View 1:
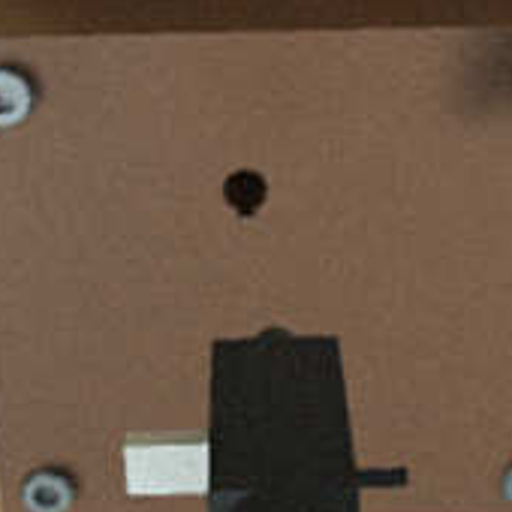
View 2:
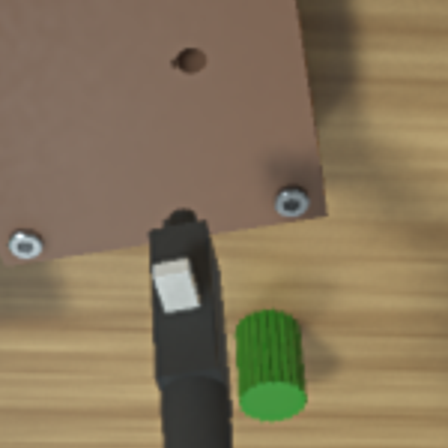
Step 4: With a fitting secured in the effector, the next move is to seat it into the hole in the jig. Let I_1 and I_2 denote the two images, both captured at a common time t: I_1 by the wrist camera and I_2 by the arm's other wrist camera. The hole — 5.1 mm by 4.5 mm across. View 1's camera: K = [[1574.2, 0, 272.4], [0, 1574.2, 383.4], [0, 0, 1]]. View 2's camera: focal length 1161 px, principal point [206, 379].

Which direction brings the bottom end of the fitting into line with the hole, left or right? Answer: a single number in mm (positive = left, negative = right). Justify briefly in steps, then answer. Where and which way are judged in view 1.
Leading end at [274, 346], hole at [245, 190]
Gap along the axis ≈ 28.6 mm
Pushed straight in, it lands at [274, 210]
Its miss has a component of 29.6 px right
Scale that way ≈ 10.07 px/mm
Offset = 29.6 / 10.07 = 2.9 mm
So: 2.9
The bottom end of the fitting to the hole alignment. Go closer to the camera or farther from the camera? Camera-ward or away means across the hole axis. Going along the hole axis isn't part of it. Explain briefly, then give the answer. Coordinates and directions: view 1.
View 1: leading end at [274, 346], hole at [245, 190]
View 2: leading end at [182, 218], hole at [191, 61]
Let g be the gap along the axis, d the offset away from view 1's camera, and s the offset to the right in view 1
s ≈ 2.9 mm
In view 1 it looks 12.8 mm out along the axis: 0.38 g + 0.92 d - 0.02 s = 12.8
In view 2 it looks 19.8 mm out along the axis: 0.6 g + 0.11 d + 0.79 s = 19.8
Solving: g = 28.8 mm, d = 2.1 mm
So: closer
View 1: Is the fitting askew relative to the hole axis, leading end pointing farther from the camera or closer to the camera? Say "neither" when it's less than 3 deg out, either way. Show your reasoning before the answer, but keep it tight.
Leading end at [274, 346]
20 mm back along its center line: [280, 468]
If it were straight, that would be at [273, 476]
The difference has a component of 7.9 px closer to the camera
At about 11.59 px/mm, that's 7.9 / 11.59 = 0.7 mm
Its rear end leans asin(0.7 / 20) = 2° that way, so its leading end points farther from the camera
So: neither
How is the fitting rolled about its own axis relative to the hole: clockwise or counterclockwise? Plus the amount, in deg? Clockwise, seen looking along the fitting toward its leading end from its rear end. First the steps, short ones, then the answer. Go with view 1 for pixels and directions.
Across its leading end, its midline runs from [251, 347] to [297, 345]
Matched to the hole, that would run from [251, 347] to [297, 345]
So it's rolled about 0°
So: 0 deg
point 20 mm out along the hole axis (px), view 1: [241, 278]
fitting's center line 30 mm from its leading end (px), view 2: [195, 404]
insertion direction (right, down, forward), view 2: [-0.02, -0.79, 0.61]
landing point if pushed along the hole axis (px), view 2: [180, 79]
